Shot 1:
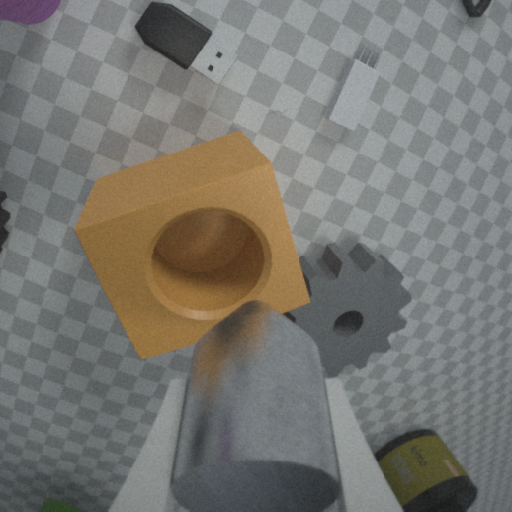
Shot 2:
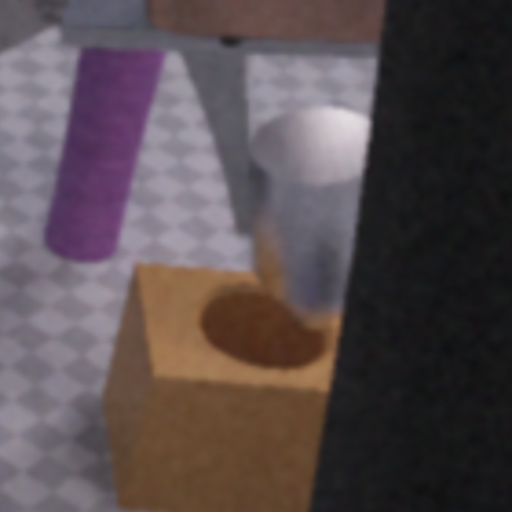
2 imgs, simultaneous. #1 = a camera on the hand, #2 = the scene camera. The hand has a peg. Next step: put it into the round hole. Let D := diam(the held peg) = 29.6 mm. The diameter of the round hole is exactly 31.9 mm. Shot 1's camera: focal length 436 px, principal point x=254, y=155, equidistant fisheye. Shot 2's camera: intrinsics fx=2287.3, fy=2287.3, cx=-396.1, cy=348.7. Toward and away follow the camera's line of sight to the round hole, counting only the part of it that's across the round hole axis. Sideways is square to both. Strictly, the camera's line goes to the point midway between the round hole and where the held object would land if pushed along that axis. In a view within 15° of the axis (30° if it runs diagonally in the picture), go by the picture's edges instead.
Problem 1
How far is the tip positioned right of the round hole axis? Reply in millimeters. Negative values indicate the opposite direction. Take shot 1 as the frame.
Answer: 8.2
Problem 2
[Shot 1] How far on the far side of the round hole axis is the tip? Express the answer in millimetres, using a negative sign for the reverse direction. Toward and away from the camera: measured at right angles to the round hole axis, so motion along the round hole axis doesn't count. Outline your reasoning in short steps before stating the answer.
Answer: Shot 1: tip at x=255, y=314, round hole at x=209, y=267
Shot 2: tip at x=313, y=316, round hole at x=263, y=325
Let g be the gap along the axis, d the offset away from shot 1's camera, and s the offset to the right in shot 1
s ≈ 8.2 mm
In shot 1 it looks 15.1 mm out along the axis: 0.49 g + 0.87 d - 0.06 s = 15.1
In shot 2 it looks 5.2 mm out along the axis: 0.81 g - 0.57 d + 0.15 s = 5.2
Solving: g = 12.5 mm, d = 10.9 mm
So: 10.9
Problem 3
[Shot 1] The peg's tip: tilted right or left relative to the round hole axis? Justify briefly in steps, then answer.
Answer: Tip at x=255, y=314
50 mm back along its center line: x=255, y=485
If it were straight, that would be at x=316, y=466
The difference has a component of 63.8 px left
At about 5.68 px/mm, that's 63.8 / 5.68 = 11.2 mm
Its rear end leans asin(11.2 / 50) = 13° that way, so its tip points right
So: right
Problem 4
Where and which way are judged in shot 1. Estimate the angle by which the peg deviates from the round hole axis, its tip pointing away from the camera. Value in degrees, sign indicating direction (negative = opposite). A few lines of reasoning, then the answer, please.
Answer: If it were straight, the peg would be seen about 37° from end-on
It's seen about 41° from end-on
Its rear end leans 41 - 37 = 4° away from the camera, so its tip points towards the camera
So: -4
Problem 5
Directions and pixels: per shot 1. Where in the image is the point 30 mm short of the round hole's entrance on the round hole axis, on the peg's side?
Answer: x=225, y=332
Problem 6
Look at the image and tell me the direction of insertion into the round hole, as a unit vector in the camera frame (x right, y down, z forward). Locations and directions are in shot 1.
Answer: [-0.20, -0.24, 0.95]
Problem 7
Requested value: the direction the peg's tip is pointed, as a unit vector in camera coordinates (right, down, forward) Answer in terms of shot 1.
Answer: [0.00, -0.34, 0.94]
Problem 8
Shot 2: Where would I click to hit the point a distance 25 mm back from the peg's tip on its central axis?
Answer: x=314, y=238
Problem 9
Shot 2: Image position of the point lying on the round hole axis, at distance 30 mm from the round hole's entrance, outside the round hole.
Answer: x=291, y=230
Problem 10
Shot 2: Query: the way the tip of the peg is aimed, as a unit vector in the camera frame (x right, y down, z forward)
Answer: [0.18, 0.75, 0.64]
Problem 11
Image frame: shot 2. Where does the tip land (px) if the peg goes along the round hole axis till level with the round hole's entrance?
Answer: x=300, y=355
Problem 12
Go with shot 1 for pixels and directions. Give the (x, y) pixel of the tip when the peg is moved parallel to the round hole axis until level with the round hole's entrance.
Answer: x=246, y=290
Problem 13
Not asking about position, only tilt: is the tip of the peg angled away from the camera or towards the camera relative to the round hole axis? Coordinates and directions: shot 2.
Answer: away
